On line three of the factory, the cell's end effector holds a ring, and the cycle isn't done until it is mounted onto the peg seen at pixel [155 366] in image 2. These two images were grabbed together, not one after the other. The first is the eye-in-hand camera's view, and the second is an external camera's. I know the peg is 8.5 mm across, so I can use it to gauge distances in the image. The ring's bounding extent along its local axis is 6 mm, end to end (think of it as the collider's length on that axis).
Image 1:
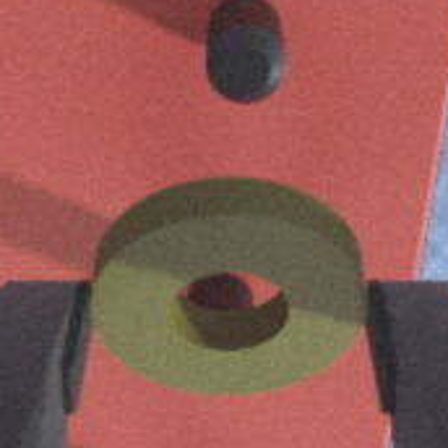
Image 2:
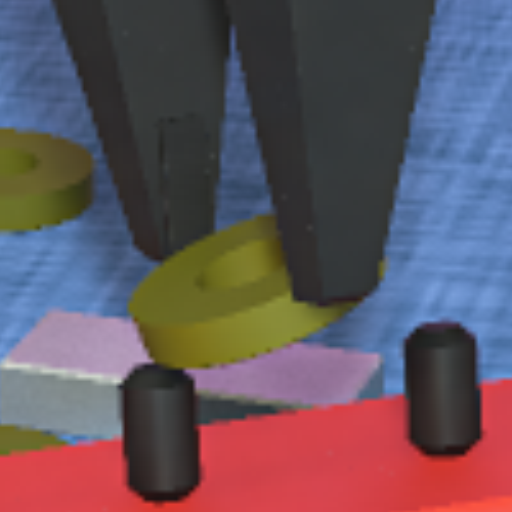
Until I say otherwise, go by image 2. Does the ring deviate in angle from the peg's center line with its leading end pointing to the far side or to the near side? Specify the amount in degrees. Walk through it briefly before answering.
If it were straight, the ring would be seen about 80° from end-on
It's seen about 70° from end-on
Its rear end leans 80 - 70 = 10° to the near side, so its leading end points to the far side
=> Far side, 10°

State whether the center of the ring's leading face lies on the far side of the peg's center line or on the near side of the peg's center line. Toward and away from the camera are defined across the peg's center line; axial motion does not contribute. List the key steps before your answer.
Image 2: leading end at (266, 307), peg at (155, 366)
Image 1: leading end at (228, 273), peg at (219, 358)
Let g be the gap along the axis, d the offset away from image 2's camera, and s the offset to the right in image 2
s ≈ 12.8 mm
In image 2 it looks 5.8 mm out along the axis: 0.98 g + 0.19 d = 5.8
In image 1 it looks 0.8 mm across the axis (right is positive): -0.9 d + 0.43 s = 0.8
Solving: g = 4.9 mm, d = 5.2 mm
=> Far side

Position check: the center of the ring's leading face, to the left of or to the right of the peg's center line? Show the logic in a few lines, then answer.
Leading end at (266, 307), peg at (155, 366)
Gap along the axis ≈ 4.9 mm
Pushed straight on, it lands at (269, 350)
Its miss has a component of 114.8 px right
Scale that way ≈ 8.99 px/mm
Offset = 114.8 / 8.99 = 12.8 mm
=> Right

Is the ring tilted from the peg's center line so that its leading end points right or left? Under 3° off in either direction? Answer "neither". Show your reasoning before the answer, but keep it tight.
Leading end at (266, 307)
10 mm back along its center line: (234, 228)
If it were straight, that would be at (260, 218)
The difference has a component of 26.4 px left
At about 9.02 px/mm, that's 26.4 / 9.02 = 2.9 mm
Its rear end leans asin(2.9 / 10) = 17° that way, so its leading end points right
=> Right
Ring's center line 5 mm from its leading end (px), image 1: (229, 308)
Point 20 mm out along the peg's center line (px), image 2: (142, 189)
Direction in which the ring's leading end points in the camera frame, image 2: [0.37, 0.87, 0.32]
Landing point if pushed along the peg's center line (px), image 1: (228, 252)
